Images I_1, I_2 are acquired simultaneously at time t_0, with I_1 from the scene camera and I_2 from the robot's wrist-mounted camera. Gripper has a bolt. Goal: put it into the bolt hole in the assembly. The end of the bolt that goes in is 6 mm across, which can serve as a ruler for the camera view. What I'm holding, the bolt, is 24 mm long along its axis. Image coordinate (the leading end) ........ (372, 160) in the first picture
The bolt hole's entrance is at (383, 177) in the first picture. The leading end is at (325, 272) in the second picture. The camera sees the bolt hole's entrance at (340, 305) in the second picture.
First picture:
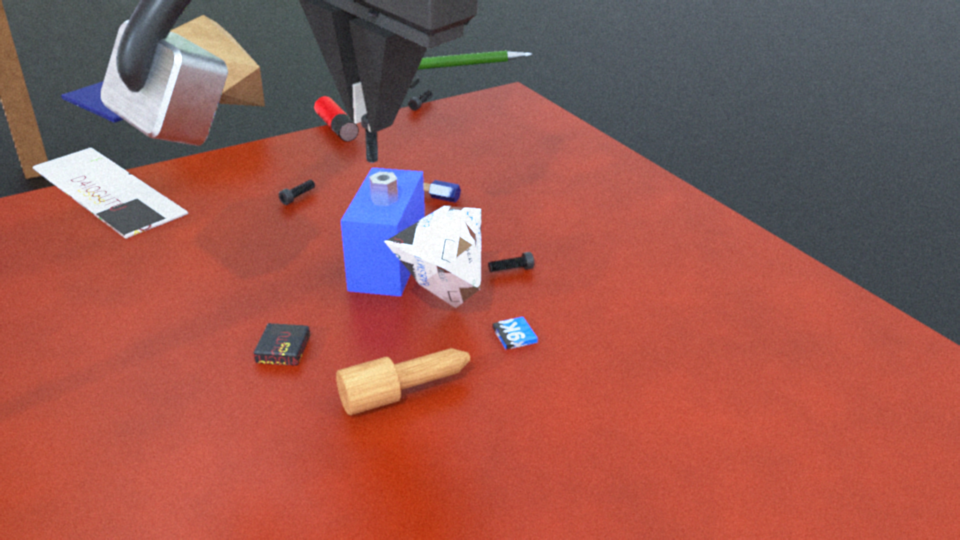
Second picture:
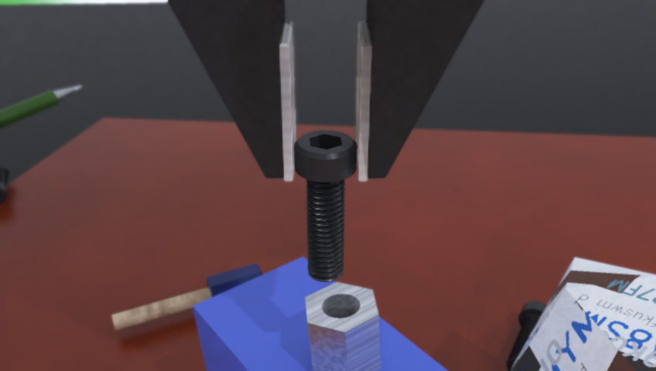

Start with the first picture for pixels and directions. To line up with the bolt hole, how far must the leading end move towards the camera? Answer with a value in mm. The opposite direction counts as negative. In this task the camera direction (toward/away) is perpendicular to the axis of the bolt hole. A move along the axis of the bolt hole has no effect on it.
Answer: -1.4

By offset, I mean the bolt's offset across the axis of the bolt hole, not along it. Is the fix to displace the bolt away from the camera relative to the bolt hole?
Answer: Yes

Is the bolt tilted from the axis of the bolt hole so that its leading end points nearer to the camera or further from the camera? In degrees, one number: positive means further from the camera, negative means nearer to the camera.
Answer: 4.1

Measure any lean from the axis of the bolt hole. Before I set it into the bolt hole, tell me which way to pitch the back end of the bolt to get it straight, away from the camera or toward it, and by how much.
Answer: Away from the camera by 4.1°

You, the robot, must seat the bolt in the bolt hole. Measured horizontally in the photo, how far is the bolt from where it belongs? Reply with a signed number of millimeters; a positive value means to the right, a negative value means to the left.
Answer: -4.8 mm

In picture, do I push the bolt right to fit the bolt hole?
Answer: Yes

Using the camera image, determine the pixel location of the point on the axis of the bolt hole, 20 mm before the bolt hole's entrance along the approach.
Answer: (380, 141)

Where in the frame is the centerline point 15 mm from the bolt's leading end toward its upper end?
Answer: (371, 133)

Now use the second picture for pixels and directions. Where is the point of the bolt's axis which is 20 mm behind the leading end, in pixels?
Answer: (325, 163)

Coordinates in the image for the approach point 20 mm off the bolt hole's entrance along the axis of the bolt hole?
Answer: (332, 208)

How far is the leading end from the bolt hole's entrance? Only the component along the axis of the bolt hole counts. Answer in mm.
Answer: 10.8 mm

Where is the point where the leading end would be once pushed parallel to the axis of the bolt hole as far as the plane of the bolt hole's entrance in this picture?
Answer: (330, 323)

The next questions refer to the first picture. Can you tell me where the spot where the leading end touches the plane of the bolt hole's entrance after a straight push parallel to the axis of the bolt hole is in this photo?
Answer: (373, 179)

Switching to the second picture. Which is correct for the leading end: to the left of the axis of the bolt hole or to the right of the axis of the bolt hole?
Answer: Left

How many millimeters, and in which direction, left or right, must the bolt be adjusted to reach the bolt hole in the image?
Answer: 2.1 mm, right

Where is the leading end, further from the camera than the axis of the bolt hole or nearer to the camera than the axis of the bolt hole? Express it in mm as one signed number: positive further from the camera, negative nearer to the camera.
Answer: -4.6

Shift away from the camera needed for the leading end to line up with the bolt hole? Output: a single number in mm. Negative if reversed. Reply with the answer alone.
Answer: 4.6
